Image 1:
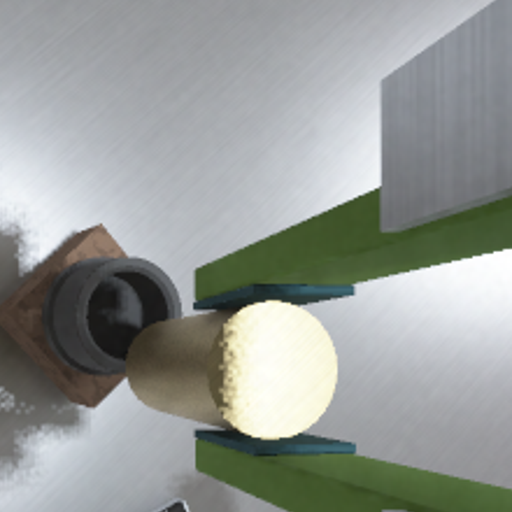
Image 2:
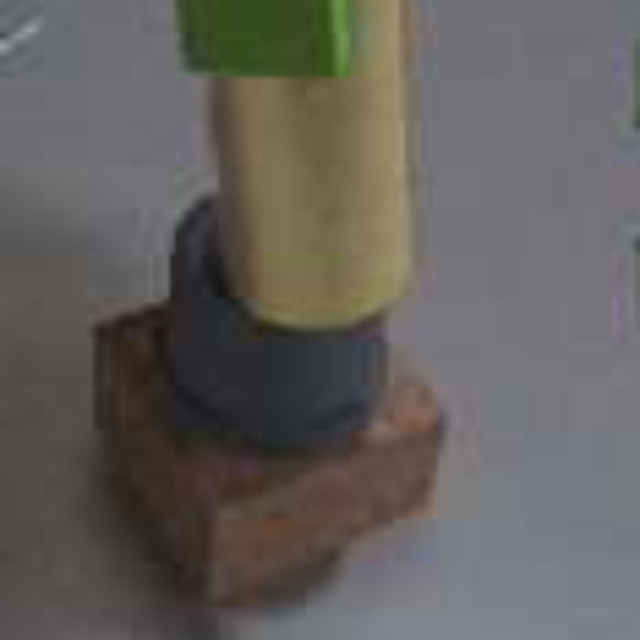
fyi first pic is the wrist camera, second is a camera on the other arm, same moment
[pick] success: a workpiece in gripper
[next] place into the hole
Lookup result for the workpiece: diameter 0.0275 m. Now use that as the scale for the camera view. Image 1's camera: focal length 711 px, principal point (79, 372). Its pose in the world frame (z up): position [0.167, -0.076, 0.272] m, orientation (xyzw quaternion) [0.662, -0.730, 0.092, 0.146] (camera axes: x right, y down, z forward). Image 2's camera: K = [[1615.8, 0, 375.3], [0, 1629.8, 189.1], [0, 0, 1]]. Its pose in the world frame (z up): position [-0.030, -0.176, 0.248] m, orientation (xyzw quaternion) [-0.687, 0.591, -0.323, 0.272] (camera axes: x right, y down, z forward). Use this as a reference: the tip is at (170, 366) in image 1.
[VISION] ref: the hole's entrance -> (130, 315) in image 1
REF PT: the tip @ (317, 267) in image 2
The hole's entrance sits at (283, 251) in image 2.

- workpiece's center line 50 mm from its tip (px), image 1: (233, 369)
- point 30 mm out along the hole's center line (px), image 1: (175, 314)
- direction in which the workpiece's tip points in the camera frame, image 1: [-0.16, -0.02, 0.99]
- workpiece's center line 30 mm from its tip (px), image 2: (303, 98)
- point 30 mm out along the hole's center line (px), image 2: (300, 104)
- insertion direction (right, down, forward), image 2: [-0.12, 0.76, 0.64]
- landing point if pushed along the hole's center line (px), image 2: (309, 326)
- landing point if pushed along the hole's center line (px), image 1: (152, 364)
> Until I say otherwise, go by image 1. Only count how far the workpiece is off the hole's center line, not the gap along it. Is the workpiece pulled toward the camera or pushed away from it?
pushed
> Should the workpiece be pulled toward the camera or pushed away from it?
pulled
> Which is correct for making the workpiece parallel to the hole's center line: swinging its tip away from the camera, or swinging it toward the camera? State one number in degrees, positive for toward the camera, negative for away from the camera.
10
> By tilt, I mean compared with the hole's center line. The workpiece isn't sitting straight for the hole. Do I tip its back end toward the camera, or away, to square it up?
Away
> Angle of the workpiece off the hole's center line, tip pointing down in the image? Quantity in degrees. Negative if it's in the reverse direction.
2
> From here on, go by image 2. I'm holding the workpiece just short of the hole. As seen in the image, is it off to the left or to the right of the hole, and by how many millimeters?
To the right, 5.6 mm
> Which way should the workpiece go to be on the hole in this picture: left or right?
left
